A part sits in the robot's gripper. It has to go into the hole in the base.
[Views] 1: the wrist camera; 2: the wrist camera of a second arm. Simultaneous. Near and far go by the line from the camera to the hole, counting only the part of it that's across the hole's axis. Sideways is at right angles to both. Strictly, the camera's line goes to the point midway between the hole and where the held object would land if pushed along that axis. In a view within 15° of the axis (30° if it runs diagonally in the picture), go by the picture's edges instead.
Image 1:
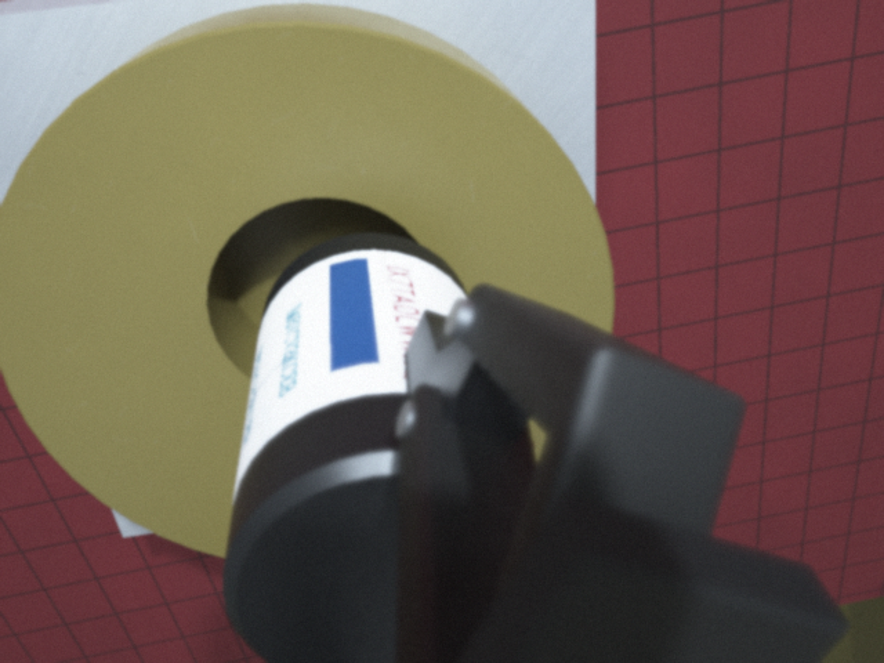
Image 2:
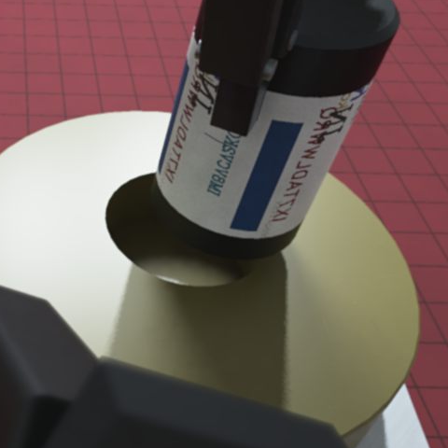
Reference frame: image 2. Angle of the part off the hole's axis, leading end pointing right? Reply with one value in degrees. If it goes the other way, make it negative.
-1
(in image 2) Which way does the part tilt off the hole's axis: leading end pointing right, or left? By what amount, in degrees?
1° left
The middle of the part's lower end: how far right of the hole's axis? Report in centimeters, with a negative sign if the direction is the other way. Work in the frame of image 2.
1.0
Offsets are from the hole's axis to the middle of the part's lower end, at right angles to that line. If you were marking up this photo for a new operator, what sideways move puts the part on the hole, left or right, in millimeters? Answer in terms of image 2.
Left, 10 mm
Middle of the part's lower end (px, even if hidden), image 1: (368, 326)
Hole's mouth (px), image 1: (325, 307)
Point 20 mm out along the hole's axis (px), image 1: (323, 348)
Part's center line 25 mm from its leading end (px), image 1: (374, 385)
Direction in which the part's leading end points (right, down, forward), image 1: [-0.13, -0.49, 0.86]
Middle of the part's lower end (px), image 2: (222, 209)
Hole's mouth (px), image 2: (185, 224)
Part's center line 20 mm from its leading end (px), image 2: (238, 164)
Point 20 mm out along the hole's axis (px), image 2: (198, 181)
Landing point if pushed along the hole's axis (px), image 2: (215, 229)
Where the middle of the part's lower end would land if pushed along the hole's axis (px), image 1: (367, 307)
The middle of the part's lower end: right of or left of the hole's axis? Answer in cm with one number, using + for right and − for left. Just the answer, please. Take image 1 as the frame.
1.0
